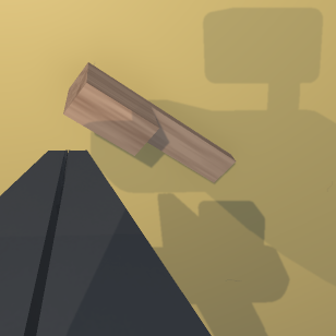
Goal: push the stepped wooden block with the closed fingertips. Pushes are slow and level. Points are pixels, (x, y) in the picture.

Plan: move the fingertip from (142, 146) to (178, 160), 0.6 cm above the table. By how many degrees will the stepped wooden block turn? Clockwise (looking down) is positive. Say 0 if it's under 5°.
0
